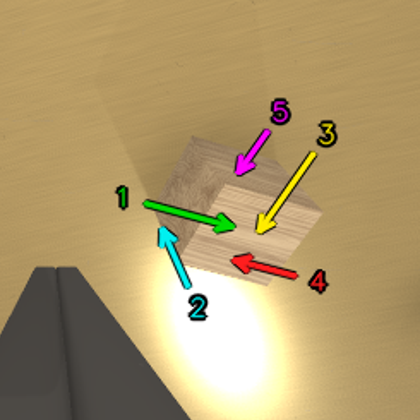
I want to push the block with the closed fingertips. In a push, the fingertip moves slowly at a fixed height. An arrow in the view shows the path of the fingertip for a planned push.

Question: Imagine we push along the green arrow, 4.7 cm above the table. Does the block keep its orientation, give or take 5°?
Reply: Yes
